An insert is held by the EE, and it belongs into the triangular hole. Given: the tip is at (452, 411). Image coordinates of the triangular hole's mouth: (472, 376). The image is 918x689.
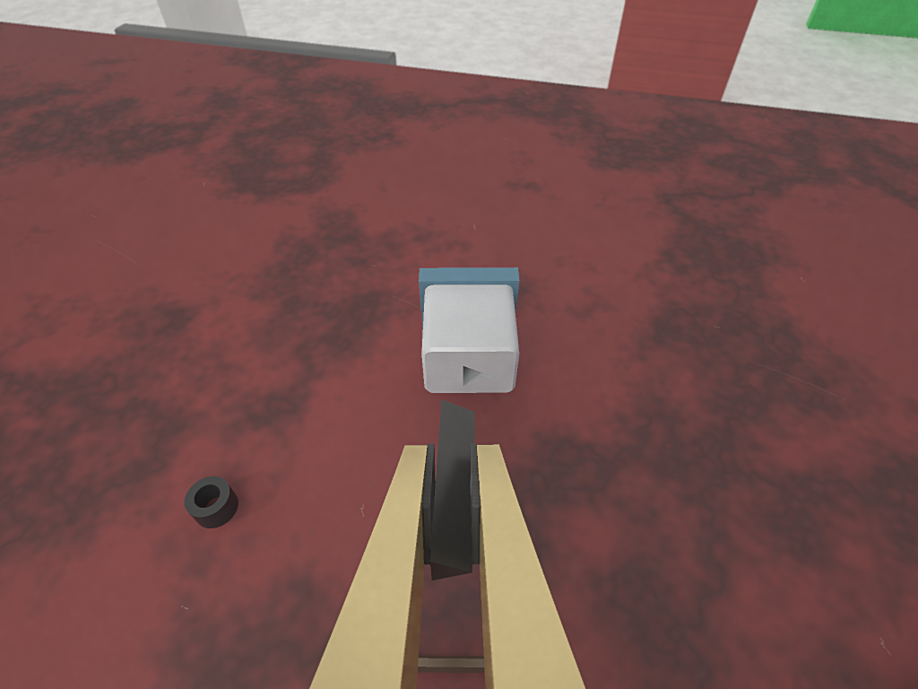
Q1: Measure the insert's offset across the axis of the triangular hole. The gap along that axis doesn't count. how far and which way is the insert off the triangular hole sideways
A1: 6.8 mm left

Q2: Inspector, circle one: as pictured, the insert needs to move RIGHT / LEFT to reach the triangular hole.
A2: Right

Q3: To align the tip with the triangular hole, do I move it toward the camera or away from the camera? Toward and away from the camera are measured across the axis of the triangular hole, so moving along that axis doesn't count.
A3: Away

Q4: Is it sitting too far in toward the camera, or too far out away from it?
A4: Too far in toward the camera

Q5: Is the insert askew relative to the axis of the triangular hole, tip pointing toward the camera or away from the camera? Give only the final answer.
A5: Away

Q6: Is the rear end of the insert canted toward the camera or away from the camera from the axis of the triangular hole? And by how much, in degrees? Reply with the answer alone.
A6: Toward, 3.9°
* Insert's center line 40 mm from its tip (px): (446, 538)
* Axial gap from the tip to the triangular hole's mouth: 26.7 mm
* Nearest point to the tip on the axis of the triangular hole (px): (474, 440)
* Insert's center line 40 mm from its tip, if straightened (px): (452, 542)
